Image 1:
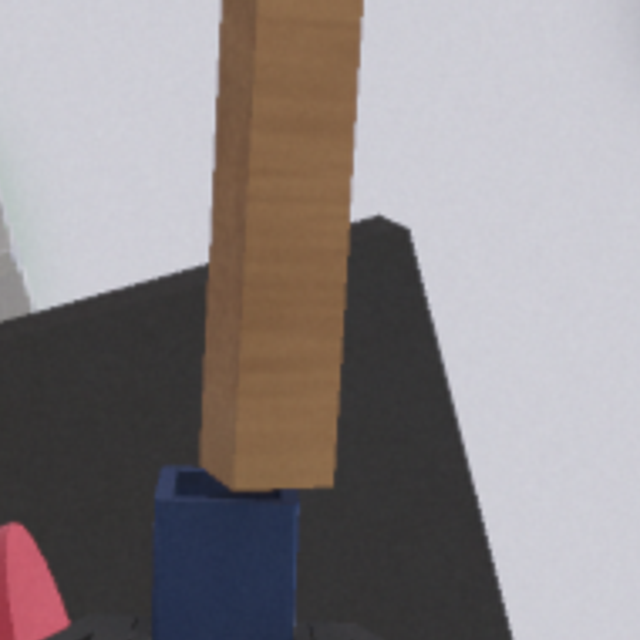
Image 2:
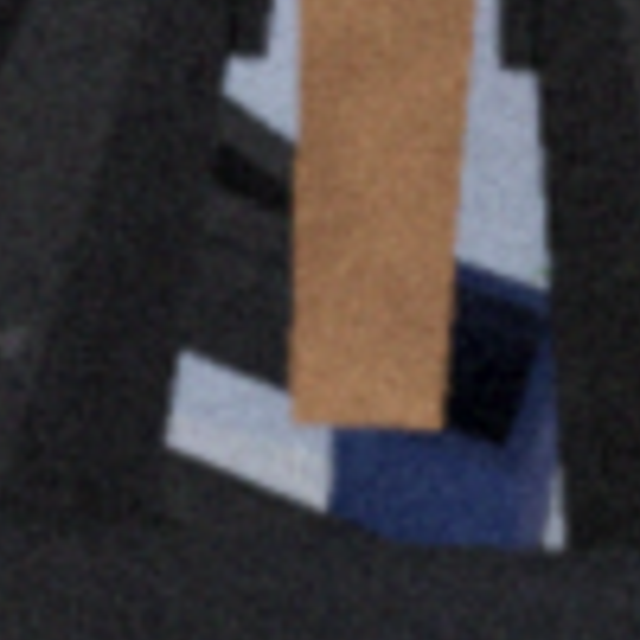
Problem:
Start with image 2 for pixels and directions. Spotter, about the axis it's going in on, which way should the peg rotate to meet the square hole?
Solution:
Clockwise

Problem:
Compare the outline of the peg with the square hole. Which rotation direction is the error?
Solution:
Counterclockwise

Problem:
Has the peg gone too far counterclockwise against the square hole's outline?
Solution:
Yes

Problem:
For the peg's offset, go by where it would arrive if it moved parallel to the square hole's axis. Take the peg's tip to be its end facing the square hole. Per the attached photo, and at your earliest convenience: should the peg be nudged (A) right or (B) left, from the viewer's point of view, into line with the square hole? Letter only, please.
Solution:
A

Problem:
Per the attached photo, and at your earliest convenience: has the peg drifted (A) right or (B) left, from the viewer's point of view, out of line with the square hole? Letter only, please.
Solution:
B

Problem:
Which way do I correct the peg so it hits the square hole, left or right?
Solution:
right

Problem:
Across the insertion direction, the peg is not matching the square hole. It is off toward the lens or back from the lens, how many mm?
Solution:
Toward the lens, 1.5 mm.

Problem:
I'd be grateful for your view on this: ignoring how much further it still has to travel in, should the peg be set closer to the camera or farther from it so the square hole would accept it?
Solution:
farther

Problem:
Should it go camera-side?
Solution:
No.
